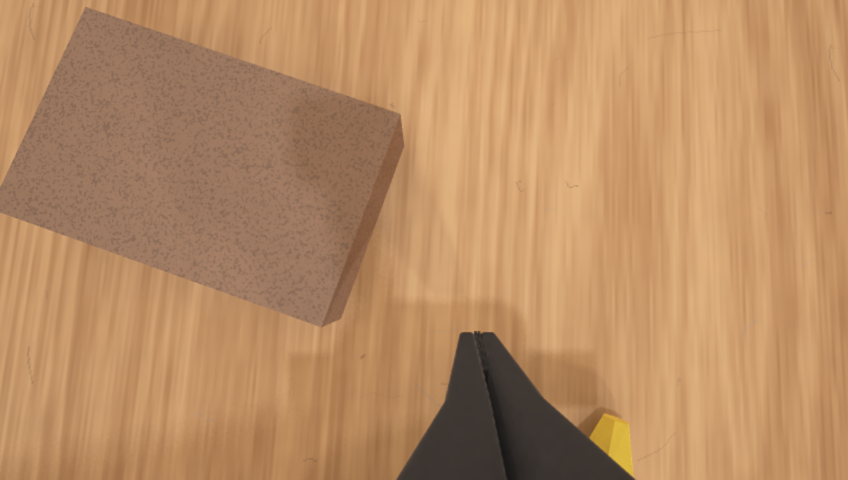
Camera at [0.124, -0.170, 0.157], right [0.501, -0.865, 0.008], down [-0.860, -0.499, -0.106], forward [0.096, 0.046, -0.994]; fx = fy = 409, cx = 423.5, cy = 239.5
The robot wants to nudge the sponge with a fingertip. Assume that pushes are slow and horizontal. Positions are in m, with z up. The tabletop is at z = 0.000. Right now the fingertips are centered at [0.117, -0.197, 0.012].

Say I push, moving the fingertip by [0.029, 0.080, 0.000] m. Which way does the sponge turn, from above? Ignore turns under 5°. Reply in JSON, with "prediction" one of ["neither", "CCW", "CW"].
{"prediction": "CCW"}
